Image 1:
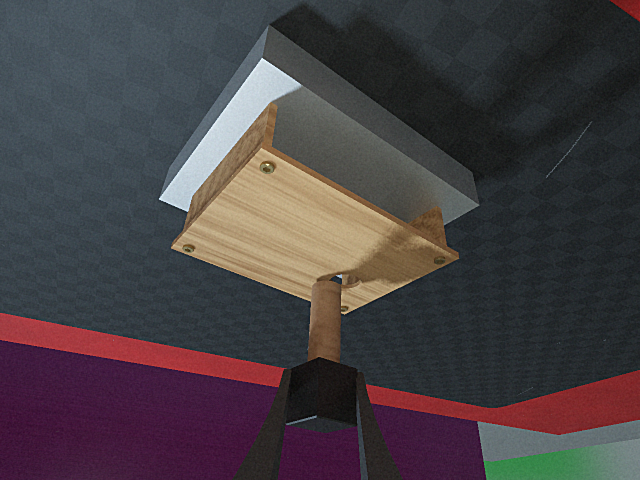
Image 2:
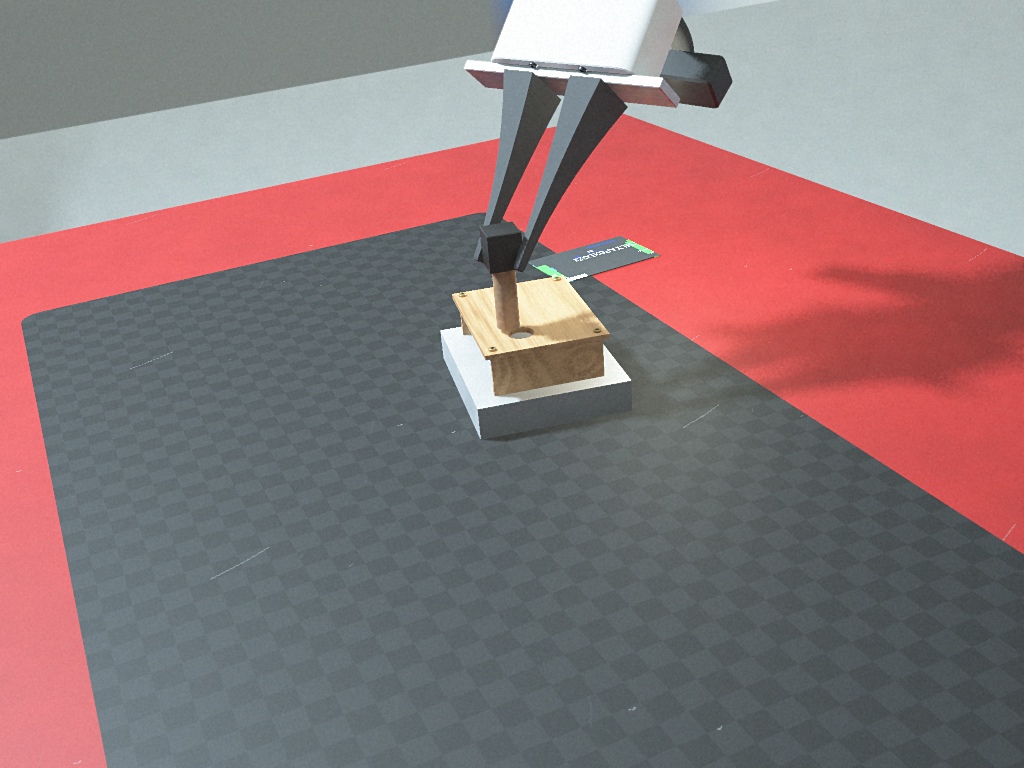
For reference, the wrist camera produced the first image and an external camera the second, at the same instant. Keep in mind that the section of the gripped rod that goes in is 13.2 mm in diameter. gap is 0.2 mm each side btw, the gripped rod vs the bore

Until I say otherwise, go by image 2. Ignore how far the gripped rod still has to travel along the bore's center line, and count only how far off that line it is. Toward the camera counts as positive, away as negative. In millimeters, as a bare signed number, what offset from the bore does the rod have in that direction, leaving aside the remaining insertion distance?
-5.4
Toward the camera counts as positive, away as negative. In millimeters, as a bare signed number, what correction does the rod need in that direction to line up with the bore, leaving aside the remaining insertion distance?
5.4
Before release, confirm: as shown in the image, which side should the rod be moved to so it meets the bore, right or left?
Right
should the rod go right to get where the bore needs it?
yes
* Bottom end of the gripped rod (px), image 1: [326, 287]
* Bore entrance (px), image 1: [345, 283]
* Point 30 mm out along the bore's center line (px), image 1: [345, 346]
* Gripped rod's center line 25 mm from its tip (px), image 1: [324, 340]
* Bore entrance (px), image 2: [520, 333]
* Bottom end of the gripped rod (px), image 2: [508, 325]
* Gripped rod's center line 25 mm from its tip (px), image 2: [504, 285]
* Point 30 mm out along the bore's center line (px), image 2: [516, 284]
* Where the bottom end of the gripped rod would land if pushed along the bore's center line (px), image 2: [508, 330]
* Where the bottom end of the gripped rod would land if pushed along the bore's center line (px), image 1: [326, 282]
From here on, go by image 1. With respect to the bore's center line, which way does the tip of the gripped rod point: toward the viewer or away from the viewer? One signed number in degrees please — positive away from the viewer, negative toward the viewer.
0
